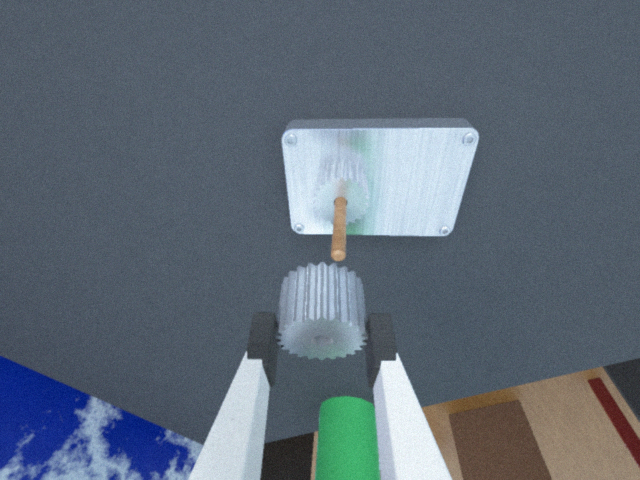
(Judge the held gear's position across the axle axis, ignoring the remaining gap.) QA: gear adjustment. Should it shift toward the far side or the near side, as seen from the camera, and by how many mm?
Far side, 2 mm
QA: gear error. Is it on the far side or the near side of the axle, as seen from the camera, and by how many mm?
Near side, 2 mm
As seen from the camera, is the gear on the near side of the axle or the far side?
near
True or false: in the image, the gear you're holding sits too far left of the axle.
True
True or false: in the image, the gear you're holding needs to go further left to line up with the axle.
False
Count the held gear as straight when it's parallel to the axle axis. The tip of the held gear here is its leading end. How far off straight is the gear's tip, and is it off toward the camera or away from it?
8°, toward the camera
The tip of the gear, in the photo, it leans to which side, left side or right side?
left
